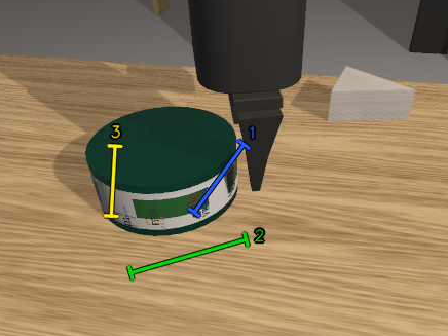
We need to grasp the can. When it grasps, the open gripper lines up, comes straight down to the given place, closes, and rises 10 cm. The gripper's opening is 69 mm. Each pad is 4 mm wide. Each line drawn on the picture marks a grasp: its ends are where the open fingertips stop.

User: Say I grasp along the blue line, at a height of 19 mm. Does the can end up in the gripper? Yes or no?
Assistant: No
